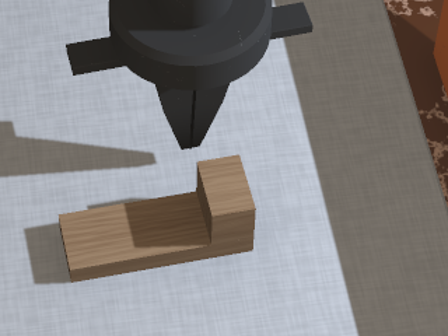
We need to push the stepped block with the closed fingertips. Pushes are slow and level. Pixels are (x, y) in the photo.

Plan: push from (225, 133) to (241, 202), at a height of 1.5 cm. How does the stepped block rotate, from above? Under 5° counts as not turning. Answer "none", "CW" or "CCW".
CW
